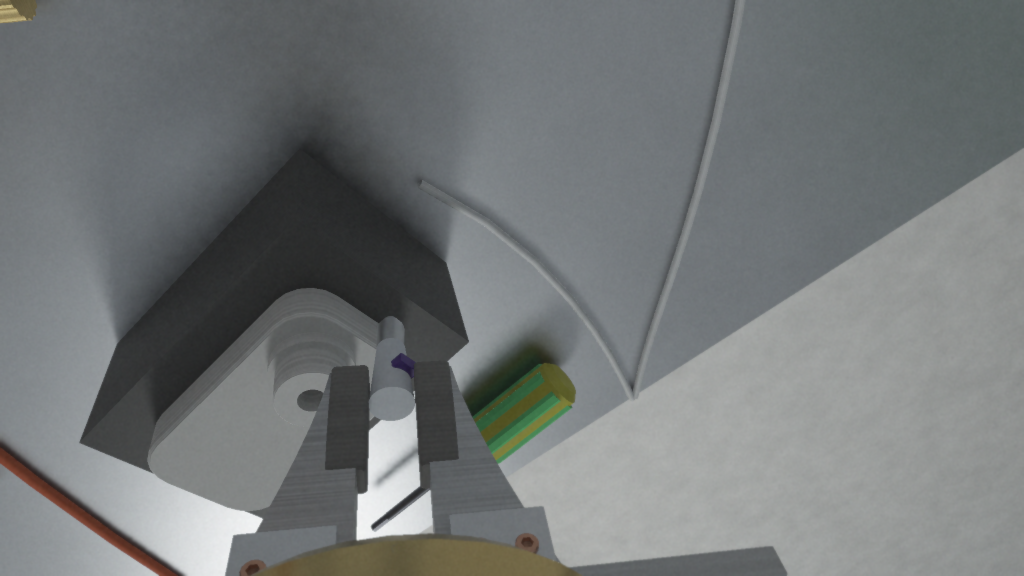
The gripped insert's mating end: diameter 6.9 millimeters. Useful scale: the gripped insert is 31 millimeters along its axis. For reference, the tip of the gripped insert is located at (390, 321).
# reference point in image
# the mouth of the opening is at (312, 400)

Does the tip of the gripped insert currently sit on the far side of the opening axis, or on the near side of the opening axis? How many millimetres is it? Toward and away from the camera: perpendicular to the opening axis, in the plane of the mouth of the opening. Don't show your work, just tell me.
near side, 24.7 mm
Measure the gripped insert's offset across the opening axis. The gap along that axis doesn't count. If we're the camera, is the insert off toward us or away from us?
toward us
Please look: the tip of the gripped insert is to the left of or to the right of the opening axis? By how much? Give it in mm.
right, 21.1 mm
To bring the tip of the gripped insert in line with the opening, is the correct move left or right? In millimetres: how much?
left, 21.1 mm
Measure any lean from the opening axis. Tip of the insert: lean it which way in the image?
Left
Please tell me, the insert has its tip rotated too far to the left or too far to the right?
Too far to the right.
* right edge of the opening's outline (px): (327, 399)
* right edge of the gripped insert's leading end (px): (397, 321)
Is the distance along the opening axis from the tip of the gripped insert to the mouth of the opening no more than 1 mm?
yes
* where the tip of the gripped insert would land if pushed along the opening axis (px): (390, 321)
